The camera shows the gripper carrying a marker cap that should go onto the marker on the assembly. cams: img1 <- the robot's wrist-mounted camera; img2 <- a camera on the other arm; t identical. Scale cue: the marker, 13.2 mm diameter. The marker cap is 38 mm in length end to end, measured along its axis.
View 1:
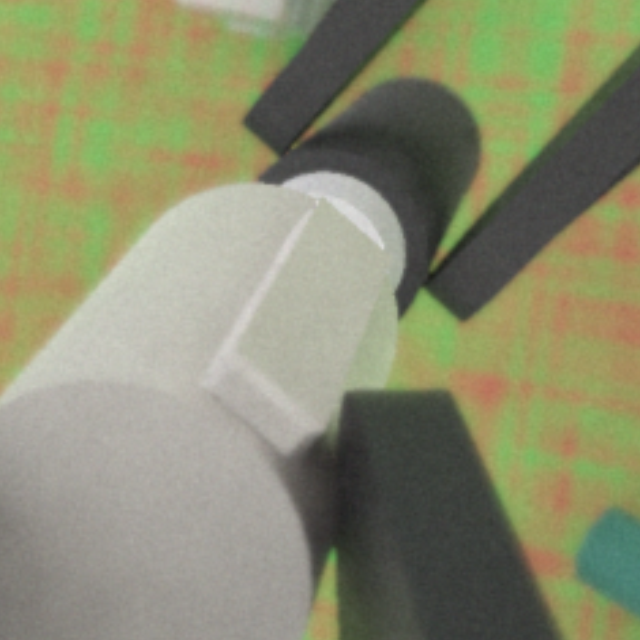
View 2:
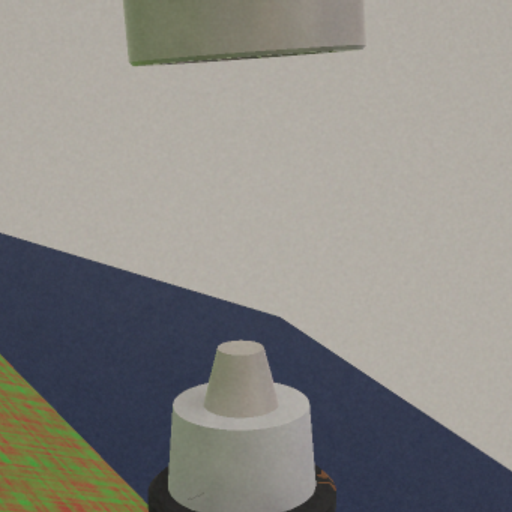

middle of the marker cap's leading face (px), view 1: (257, 318)
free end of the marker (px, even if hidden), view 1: (302, 278)
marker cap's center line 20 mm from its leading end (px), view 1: (195, 427)
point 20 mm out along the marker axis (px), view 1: (258, 333)
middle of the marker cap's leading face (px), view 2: (247, 58)
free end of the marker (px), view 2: (240, 347)
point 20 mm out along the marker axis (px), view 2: (238, 107)
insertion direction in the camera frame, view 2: [0.01, 0.94, 0.33]
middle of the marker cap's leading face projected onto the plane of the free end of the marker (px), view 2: (249, 354)
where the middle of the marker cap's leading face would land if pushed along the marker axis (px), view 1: (310, 256)
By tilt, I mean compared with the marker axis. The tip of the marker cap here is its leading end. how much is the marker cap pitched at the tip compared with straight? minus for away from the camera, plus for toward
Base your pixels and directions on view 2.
+4°
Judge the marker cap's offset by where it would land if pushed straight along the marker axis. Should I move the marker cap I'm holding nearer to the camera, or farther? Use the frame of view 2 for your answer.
I should move it farther.
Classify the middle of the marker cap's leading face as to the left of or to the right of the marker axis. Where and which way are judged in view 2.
right
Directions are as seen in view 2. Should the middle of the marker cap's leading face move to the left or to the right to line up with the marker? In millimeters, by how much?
1 mm left
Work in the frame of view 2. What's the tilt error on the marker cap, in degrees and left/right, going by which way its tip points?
4° right
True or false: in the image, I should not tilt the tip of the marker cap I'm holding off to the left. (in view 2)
False
